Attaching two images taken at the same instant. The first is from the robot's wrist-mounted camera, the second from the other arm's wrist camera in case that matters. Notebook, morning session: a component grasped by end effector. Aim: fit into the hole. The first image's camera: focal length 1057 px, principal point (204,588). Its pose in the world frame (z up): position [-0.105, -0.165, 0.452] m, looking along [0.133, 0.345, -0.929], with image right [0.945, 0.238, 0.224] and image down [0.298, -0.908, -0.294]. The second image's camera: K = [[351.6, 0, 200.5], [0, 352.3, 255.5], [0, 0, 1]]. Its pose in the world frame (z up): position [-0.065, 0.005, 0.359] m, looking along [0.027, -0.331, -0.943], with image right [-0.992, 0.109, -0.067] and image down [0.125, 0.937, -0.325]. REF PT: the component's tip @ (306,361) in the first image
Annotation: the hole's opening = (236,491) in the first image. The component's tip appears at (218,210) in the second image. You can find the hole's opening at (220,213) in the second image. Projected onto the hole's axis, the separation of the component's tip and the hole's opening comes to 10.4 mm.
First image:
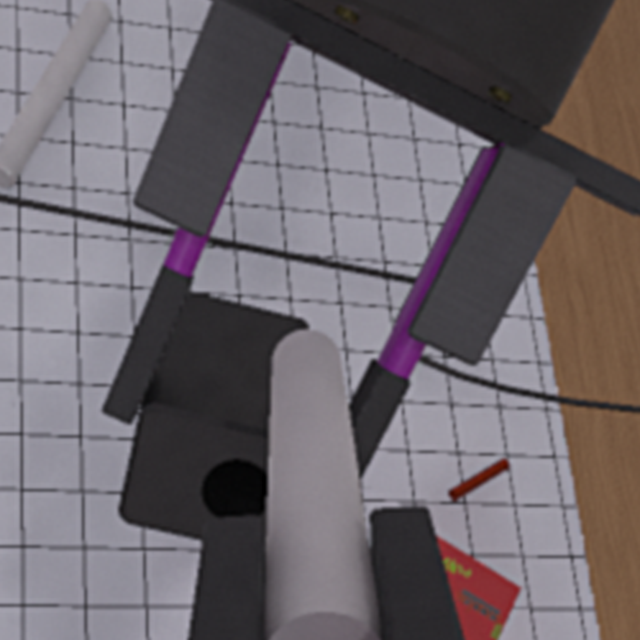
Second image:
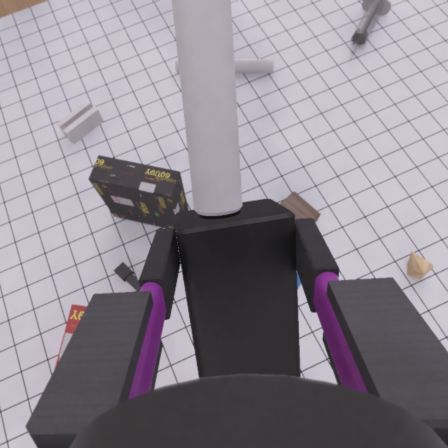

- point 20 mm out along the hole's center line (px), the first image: (235,531)
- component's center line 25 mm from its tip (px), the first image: (309,403)
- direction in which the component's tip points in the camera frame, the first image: [0.07, -0.50, 0.87]
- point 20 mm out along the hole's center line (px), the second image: (214,162)
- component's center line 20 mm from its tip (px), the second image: (212,138)
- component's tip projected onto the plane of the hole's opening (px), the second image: (222,243)
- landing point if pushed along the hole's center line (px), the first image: (304,346)
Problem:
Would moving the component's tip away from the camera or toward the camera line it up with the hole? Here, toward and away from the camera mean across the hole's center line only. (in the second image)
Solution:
away
